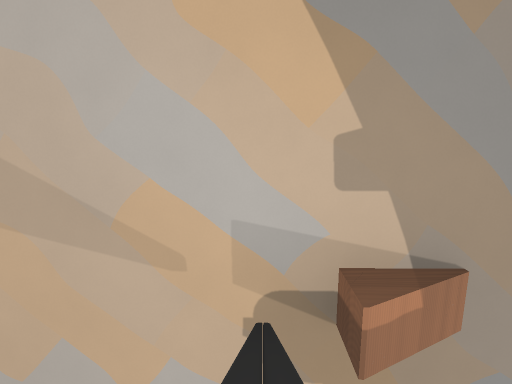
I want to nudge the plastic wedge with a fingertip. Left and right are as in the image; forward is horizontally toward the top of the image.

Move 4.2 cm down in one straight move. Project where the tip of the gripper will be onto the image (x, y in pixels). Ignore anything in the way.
(263, 277)

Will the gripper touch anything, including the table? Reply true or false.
true
